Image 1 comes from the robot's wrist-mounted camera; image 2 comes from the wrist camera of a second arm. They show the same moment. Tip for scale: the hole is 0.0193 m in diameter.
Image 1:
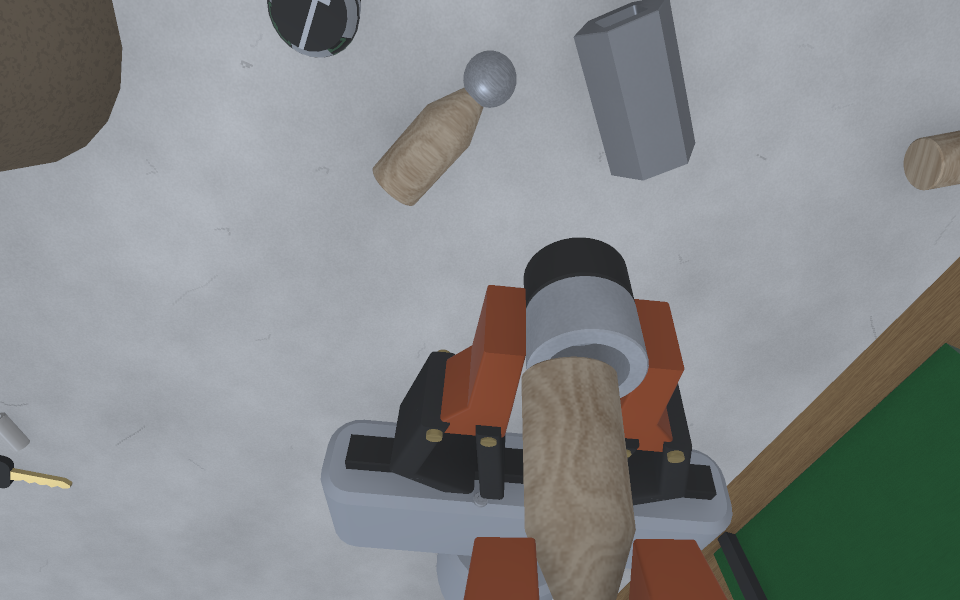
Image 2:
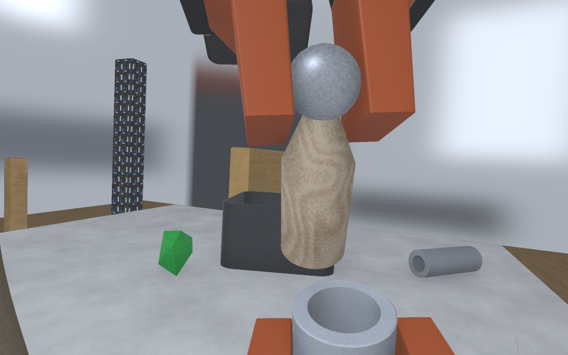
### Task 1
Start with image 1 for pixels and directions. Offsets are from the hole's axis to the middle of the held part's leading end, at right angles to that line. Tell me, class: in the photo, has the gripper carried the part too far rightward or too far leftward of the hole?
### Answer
It has carried it too far leftward.
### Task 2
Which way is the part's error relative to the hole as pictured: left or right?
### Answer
Left
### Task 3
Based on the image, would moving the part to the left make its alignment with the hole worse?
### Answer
Yes
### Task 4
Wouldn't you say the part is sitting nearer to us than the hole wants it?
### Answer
Yes
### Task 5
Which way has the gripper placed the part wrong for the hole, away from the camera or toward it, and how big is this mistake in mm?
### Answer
Toward the camera, 13.7 mm.
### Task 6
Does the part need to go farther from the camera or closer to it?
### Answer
Farther from the camera, by 13.7 mm.
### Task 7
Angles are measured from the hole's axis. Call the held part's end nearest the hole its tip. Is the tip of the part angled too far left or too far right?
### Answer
Too far right
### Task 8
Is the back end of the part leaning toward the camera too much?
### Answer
No
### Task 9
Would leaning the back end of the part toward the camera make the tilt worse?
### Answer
No
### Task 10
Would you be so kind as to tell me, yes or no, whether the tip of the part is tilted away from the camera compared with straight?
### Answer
No
